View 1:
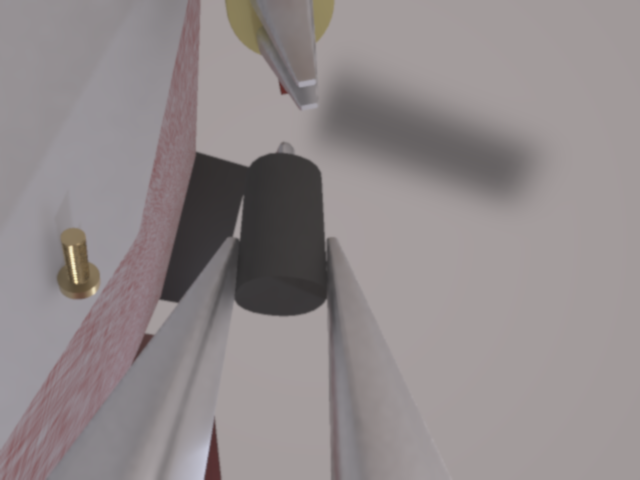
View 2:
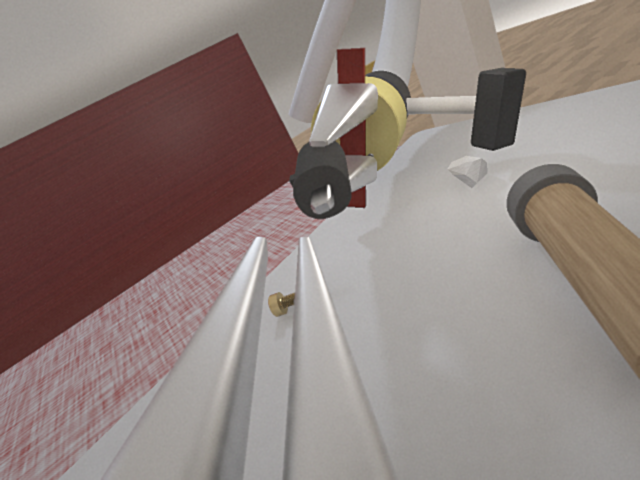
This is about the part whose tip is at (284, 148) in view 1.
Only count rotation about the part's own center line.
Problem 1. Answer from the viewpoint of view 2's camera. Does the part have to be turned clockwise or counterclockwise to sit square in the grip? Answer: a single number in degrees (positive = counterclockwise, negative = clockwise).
-22
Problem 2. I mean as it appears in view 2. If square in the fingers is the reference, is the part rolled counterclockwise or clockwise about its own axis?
counterclockwise
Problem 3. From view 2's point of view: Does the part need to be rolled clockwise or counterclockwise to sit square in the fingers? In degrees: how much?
clockwise, 22°
